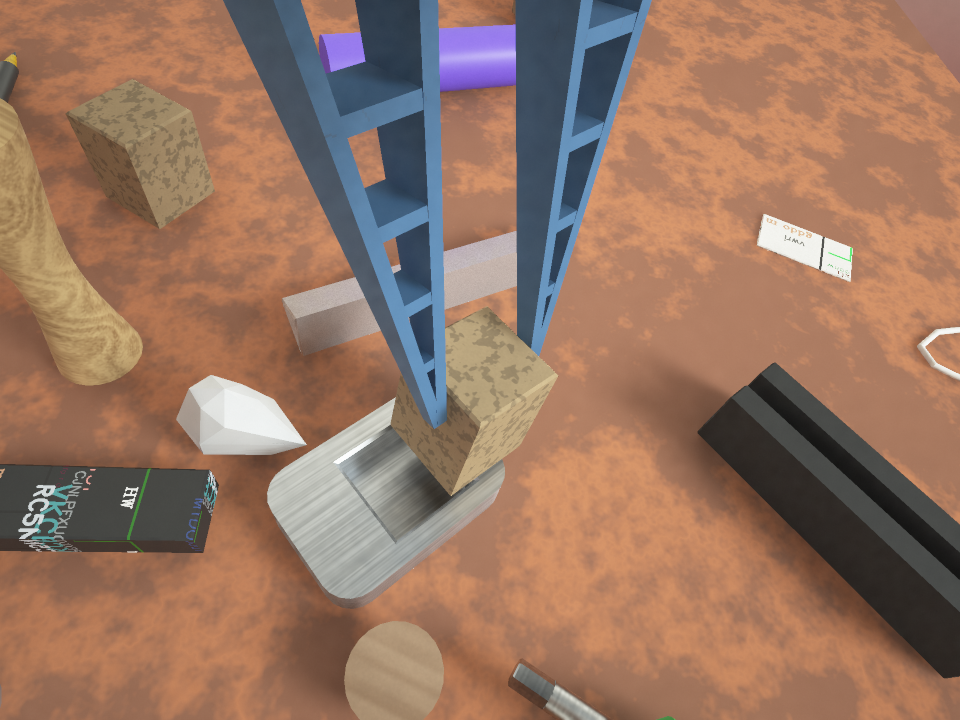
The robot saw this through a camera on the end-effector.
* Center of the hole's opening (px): (407,471)
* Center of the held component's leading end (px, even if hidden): (455,436)
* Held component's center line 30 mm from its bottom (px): (477,378)
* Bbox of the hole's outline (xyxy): [338, 411, 475, 539]
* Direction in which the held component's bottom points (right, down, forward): [-0.22, 0.61, 0.76]
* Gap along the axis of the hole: 3 mm
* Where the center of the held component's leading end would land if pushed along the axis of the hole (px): (454,440)
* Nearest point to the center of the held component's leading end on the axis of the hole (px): (407,467)

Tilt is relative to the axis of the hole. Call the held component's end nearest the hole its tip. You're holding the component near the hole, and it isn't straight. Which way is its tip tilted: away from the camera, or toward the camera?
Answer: toward

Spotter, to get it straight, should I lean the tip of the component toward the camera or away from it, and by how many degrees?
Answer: Away from the camera, 5°

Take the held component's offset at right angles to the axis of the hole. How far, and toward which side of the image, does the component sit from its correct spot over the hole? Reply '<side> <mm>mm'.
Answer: right 12mm

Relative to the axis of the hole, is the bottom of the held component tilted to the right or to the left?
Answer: Left

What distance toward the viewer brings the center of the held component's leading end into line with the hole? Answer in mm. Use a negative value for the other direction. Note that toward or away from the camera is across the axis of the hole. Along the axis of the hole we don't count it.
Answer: +12

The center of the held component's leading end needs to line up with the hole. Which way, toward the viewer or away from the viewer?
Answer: Toward
